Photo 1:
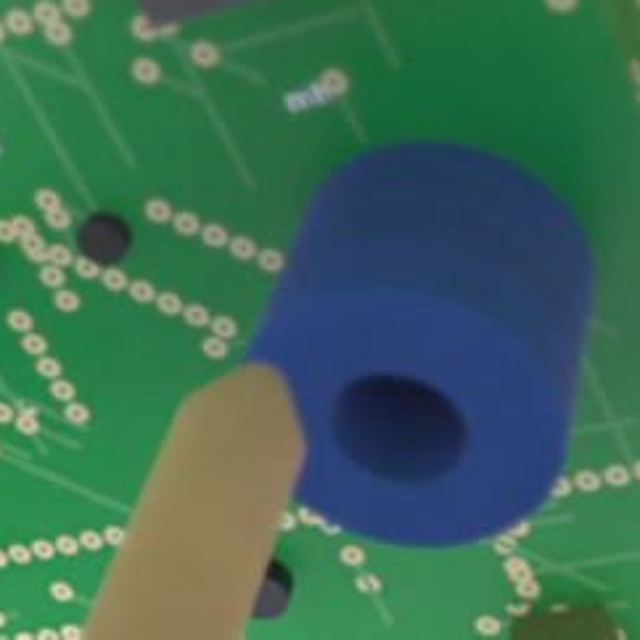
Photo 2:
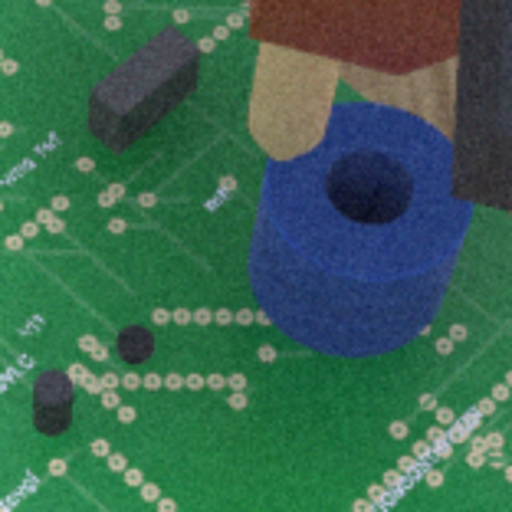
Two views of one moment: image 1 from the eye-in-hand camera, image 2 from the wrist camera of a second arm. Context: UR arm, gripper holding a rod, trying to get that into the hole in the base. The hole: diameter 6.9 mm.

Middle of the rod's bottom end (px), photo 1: (260, 383)
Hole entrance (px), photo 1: (397, 428)
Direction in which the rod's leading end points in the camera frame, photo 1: [0.19, -0.46, 0.87]
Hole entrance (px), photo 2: (369, 187)
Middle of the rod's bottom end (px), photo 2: (281, 147)
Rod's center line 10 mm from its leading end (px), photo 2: (297, 71)
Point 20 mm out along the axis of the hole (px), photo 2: (411, 33)
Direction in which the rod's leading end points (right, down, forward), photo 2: [-0.05, 0.44, 0.90]
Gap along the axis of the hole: 2.7 mm
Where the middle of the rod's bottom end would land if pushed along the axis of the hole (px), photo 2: (277, 166)
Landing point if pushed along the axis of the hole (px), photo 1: (275, 345)
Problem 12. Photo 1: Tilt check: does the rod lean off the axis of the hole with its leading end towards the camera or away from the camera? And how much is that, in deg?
0 degrees
